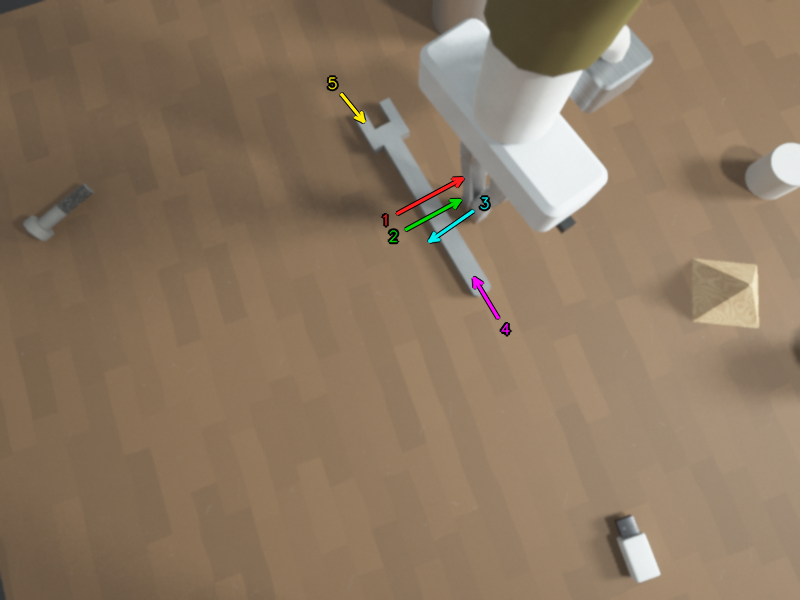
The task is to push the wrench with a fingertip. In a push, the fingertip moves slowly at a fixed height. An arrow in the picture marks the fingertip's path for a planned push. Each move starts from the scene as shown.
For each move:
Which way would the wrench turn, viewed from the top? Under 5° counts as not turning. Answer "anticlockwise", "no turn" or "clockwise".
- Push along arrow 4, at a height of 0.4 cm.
no turn
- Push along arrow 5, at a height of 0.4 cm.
no turn
